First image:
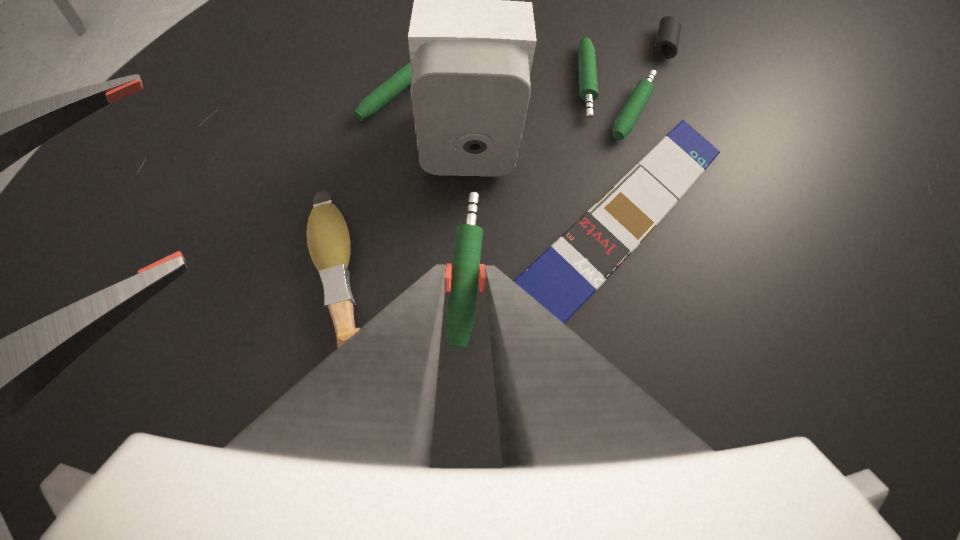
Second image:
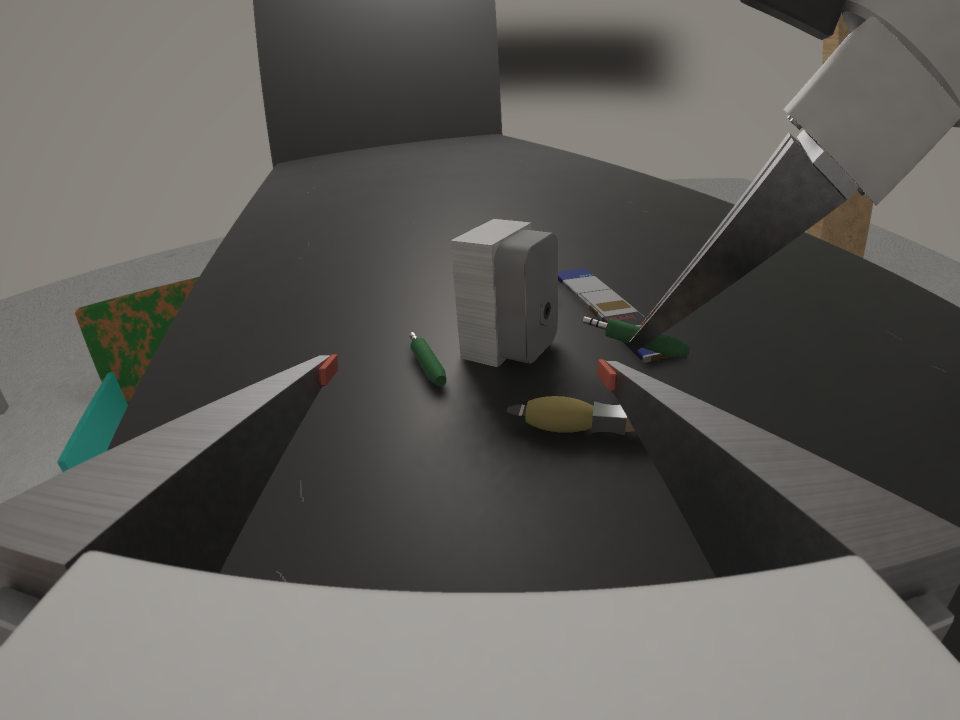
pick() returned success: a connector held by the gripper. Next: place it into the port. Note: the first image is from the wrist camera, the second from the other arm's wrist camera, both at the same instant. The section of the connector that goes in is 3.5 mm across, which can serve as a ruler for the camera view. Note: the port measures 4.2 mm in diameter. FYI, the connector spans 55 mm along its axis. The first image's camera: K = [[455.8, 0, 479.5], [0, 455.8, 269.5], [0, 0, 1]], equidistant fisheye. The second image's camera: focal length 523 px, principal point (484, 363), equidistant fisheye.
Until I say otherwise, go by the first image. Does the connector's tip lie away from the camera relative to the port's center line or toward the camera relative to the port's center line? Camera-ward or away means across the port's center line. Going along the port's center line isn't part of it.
away

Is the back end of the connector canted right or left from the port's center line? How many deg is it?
left, 5.3°

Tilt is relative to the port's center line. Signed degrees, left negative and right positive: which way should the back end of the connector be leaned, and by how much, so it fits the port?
+5.3°

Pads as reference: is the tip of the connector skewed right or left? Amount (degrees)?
right, 5.2°

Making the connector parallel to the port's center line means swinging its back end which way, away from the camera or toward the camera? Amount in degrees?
toward, 3.3°

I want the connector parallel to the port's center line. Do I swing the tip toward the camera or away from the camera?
away
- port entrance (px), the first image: (474, 147)
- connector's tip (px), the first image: (474, 193)
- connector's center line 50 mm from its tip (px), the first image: (458, 331)
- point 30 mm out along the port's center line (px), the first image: (474, 217)
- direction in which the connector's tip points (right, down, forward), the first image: [0.10, -0.95, 0.29]
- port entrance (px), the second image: (547, 310)
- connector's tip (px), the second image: (583, 319)
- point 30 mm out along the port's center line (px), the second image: (602, 321)
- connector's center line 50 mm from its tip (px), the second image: (678, 349)
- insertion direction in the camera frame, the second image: [-0.87, -0.21, 0.45]
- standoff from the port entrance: 19.8 mm
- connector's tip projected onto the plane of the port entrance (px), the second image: (547, 312)
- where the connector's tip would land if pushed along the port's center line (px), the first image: (474, 148)
